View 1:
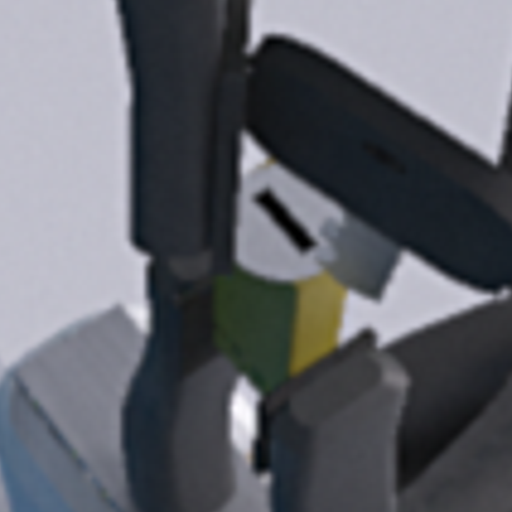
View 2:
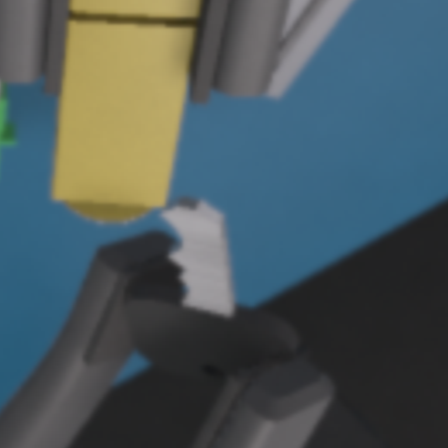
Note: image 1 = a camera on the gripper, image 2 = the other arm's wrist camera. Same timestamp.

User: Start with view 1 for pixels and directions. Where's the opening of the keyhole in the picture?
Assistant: (285, 221)

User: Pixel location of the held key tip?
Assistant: (347, 279)

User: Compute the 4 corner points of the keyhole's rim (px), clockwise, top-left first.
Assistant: (250, 197), (268, 186), (320, 244), (302, 256)

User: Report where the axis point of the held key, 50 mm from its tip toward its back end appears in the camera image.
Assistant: (392, 148)

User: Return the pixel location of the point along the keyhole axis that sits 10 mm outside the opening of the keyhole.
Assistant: (289, 173)

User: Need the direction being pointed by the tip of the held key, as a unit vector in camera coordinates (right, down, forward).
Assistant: [0.07, 0.19, 0.98]

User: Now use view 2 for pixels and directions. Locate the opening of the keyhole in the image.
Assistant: (108, 180)

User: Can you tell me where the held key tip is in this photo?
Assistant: (188, 203)

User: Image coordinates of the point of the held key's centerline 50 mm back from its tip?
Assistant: (214, 359)

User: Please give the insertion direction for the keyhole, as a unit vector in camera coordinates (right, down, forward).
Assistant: [-0.01, -0.70, -0.72]

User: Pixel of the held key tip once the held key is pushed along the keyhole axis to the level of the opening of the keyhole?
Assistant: (193, 182)

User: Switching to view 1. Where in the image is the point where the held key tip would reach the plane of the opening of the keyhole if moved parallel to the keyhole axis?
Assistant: (344, 297)

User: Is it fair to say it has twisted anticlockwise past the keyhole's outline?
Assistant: Yes

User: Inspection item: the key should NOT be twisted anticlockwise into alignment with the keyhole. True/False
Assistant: True

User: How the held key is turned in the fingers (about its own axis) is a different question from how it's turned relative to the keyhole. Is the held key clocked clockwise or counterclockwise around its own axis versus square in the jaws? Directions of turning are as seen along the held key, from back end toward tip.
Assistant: clockwise

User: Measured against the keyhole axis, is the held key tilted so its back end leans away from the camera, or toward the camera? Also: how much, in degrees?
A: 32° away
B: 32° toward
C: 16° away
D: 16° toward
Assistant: D

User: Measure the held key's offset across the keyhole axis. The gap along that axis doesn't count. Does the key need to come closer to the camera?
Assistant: No.

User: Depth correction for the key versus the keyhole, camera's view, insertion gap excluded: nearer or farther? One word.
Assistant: farther
